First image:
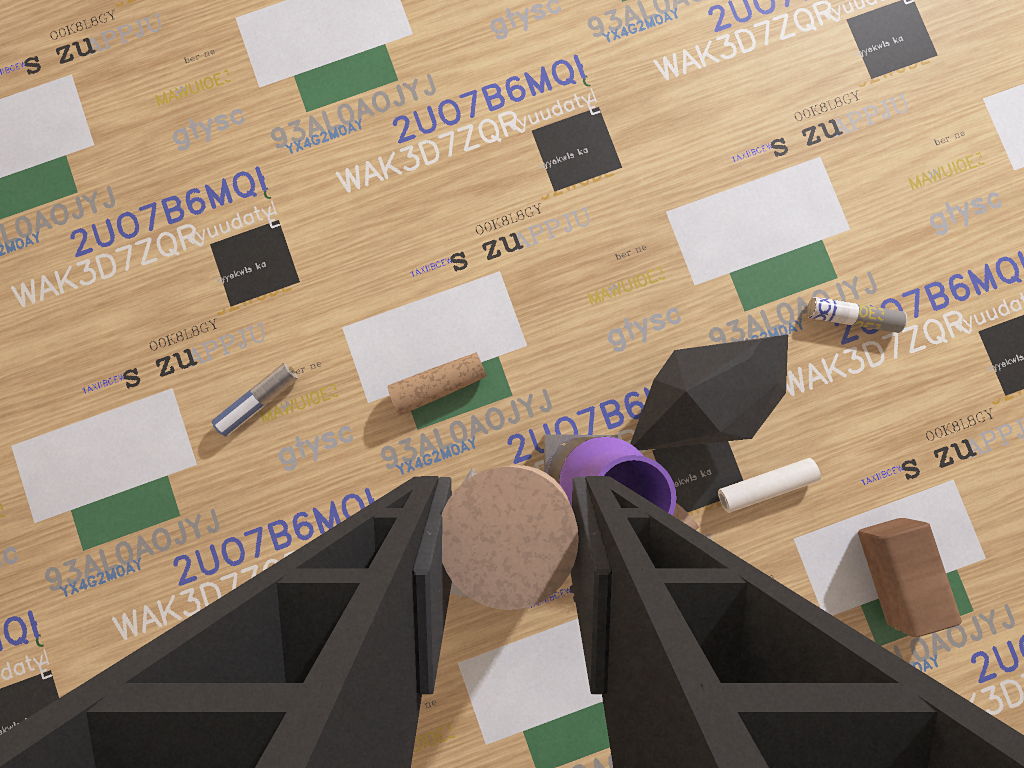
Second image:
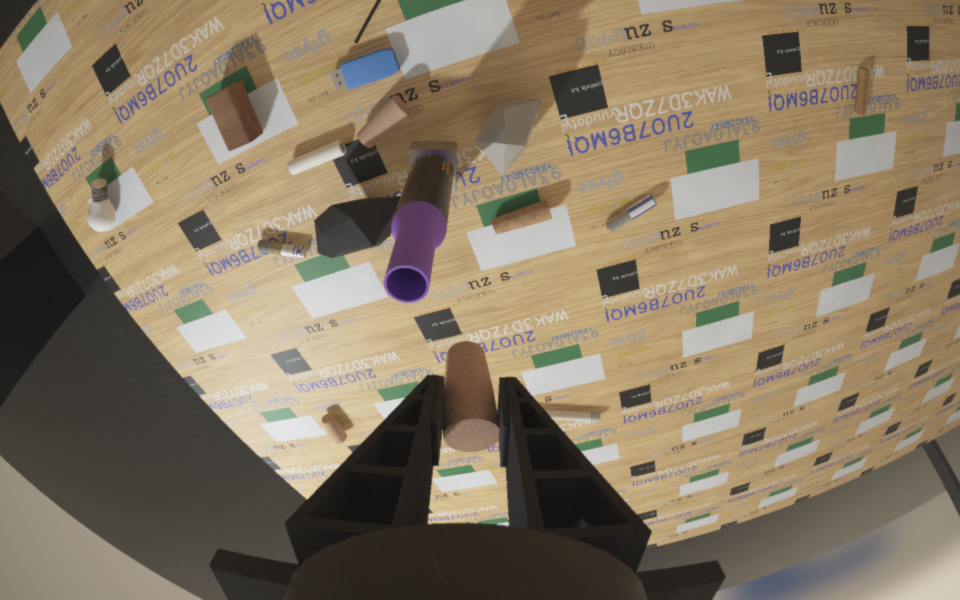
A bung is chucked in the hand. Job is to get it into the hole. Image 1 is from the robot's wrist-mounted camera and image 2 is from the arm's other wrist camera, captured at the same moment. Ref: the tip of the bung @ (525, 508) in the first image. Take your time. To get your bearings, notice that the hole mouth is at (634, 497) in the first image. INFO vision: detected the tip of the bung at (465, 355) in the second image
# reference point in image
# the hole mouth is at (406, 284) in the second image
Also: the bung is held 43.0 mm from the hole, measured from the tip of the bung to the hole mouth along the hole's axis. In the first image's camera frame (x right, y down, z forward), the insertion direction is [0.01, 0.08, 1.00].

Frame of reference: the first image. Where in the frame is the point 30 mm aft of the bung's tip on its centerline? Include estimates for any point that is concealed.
(512, 529)
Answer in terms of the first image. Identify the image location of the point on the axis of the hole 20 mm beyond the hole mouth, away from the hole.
(649, 505)
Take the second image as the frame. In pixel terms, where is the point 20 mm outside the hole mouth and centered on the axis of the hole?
(400, 312)
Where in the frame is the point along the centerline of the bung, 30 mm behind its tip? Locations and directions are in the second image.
(470, 416)
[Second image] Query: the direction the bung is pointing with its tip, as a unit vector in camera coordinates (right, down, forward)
[-0.08, -0.61, 0.79]
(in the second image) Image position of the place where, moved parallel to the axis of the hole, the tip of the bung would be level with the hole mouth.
(467, 289)
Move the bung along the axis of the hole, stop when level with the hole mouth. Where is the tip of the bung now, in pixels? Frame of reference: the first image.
(522, 490)
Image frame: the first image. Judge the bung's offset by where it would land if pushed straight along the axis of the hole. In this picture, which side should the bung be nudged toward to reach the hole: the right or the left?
It should be nudged toward the right.
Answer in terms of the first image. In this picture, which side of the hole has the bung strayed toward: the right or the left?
It has strayed toward the left.
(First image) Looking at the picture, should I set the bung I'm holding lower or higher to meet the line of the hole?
lower
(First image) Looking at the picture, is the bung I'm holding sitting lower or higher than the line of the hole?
higher
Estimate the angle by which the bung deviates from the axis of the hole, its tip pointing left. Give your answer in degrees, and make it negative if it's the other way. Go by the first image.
-4
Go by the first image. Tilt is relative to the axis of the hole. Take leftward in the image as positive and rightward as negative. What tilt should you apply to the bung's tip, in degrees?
4°
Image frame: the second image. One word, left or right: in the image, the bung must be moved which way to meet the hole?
left
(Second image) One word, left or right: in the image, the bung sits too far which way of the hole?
right
